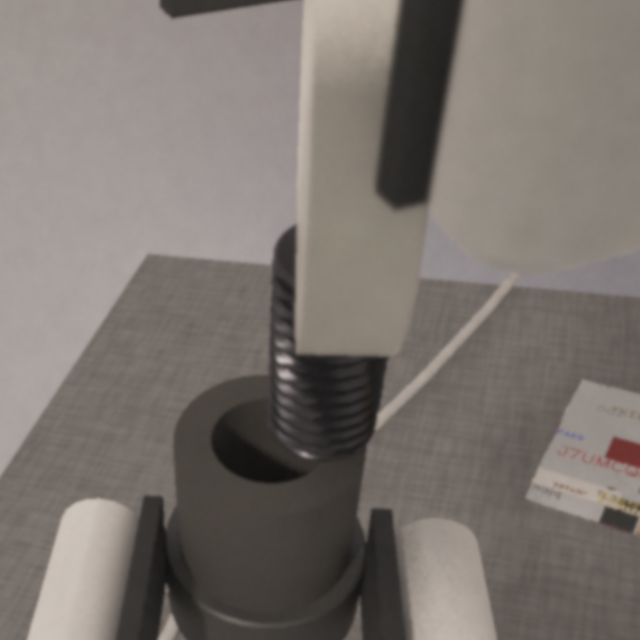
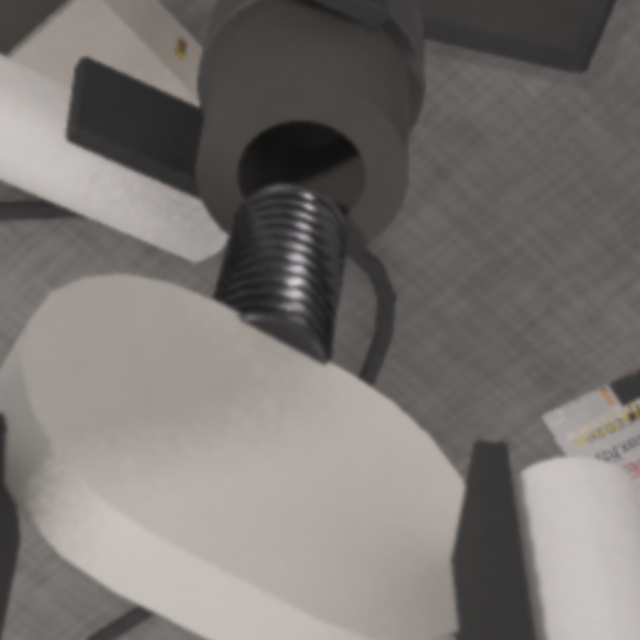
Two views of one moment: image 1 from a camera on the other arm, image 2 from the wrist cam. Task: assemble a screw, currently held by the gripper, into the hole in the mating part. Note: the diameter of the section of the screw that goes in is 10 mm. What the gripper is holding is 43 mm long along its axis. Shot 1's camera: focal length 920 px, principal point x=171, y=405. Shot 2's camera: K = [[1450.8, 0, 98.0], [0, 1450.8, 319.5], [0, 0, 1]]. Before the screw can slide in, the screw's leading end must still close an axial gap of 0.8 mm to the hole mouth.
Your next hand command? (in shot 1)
Swing the screw's back end 4° further from the camera, pivoting on its tip. Shift the screw 4.6 mm to the left and 2.0 mm nearer to the camera. Then guide it straight in.
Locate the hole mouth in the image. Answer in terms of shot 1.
x=269, y=439
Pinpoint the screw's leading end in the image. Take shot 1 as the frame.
x=321, y=421
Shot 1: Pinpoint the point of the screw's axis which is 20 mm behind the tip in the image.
x=337, y=245
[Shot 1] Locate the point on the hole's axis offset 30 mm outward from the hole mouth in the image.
x=282, y=134
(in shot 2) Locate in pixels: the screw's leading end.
x=290, y=231
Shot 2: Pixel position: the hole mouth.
x=301, y=176
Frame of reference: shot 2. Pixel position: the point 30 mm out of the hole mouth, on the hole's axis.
x=277, y=417
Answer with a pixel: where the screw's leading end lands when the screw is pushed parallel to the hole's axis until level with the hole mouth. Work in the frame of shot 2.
x=290, y=226
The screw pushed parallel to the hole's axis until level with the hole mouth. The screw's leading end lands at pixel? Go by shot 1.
x=321, y=427
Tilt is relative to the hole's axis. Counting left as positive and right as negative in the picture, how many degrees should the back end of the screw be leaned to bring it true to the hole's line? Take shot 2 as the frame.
-3°
